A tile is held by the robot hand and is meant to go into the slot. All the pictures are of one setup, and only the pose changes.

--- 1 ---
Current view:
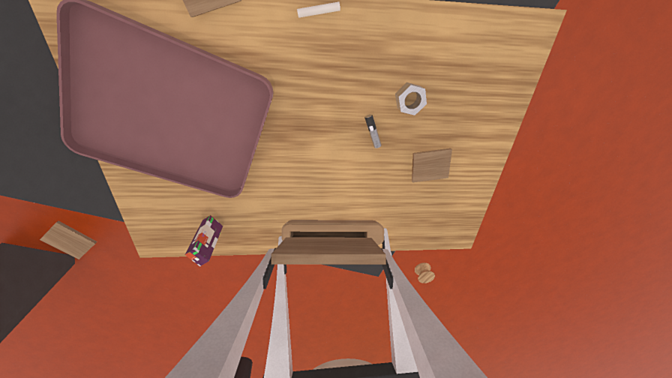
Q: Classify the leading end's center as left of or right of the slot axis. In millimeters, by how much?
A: 0.0 mm
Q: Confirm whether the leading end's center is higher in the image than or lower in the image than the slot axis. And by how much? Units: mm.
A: 0.0 mm
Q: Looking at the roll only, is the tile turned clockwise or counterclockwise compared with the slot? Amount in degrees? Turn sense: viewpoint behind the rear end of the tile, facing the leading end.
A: 0°
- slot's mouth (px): (328, 235)

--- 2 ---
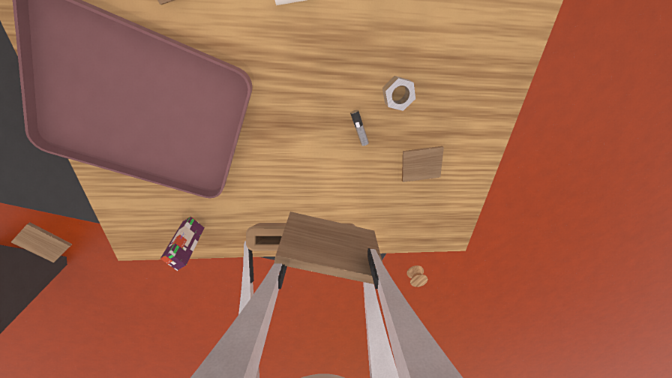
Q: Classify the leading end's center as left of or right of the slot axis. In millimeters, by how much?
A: 21.5 mm right
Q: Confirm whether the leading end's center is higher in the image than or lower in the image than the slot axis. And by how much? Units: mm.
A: 10.8 mm higher
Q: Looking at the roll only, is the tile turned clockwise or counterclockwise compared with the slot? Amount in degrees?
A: 14° clockwise
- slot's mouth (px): (298, 240)

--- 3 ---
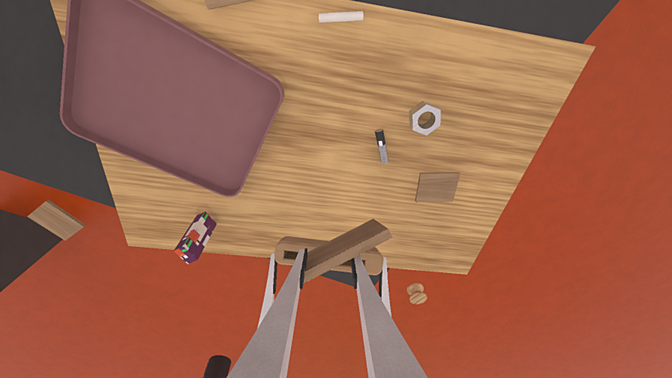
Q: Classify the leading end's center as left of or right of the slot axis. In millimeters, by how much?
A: 8.0 mm right
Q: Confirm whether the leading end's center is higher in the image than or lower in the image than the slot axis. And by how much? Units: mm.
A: 13.8 mm higher
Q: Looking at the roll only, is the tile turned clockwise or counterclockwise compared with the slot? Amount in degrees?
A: 34° counterclockwise
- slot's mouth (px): (324, 259)

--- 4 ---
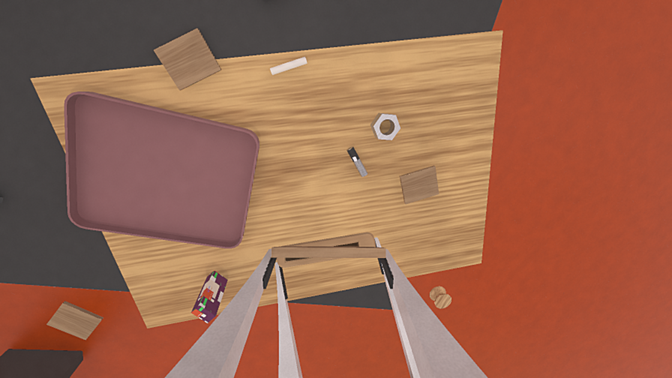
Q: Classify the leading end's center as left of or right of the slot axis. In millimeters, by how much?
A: 5.2 mm right
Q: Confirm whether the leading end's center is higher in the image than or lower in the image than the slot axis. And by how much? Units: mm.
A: 2.0 mm higher
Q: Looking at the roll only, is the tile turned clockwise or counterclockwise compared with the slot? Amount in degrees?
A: 9° clockwise
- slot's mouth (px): (322, 251)

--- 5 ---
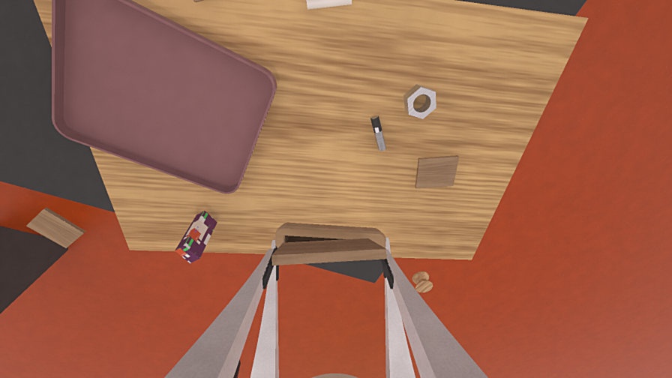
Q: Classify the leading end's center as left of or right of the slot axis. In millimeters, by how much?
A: 0.0 mm
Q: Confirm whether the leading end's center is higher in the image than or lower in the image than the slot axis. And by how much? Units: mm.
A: 0.0 mm
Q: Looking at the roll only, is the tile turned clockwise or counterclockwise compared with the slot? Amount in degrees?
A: 6° counterclockwise
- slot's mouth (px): (326, 242)

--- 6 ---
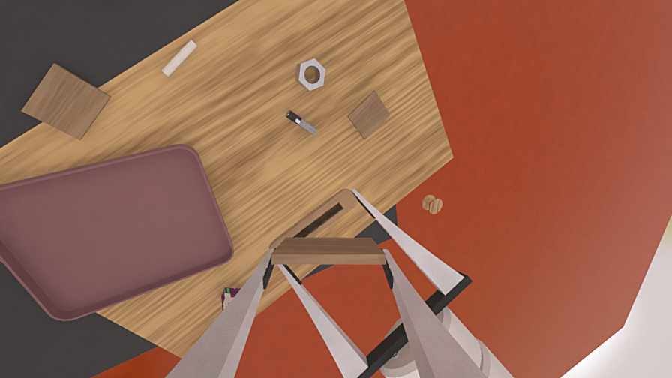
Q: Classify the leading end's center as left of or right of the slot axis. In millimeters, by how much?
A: 12.3 mm right
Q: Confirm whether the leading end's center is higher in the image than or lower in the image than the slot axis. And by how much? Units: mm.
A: 5.5 mm lower
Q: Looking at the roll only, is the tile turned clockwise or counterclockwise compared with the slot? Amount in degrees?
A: 37° clockwise
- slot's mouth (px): (310, 228)

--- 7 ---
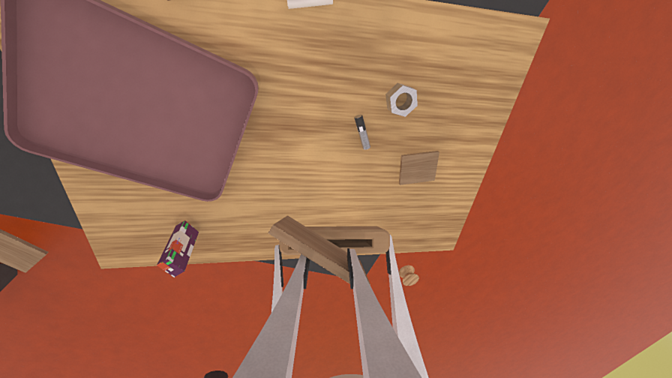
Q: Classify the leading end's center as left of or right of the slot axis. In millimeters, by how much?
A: 6.7 mm left
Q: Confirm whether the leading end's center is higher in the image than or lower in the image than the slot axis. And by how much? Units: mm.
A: 2.7 mm higher
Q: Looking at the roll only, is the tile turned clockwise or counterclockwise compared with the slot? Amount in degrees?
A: 32° clockwise
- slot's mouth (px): (331, 243)

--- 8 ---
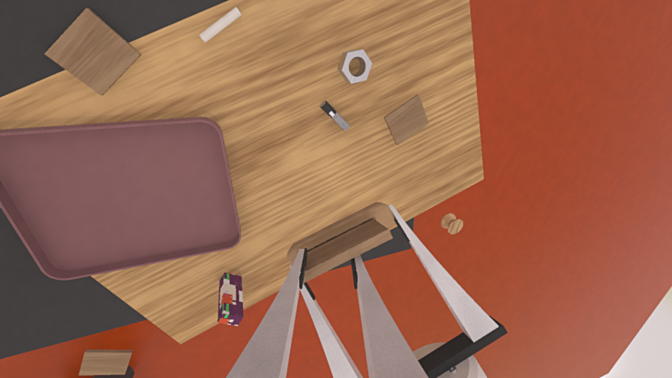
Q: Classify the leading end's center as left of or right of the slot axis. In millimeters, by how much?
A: 0.1 mm left
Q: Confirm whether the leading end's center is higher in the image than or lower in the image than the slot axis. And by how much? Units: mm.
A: 0.1 mm lower
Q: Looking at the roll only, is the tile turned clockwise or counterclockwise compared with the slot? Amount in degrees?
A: 0°
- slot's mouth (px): (337, 240)
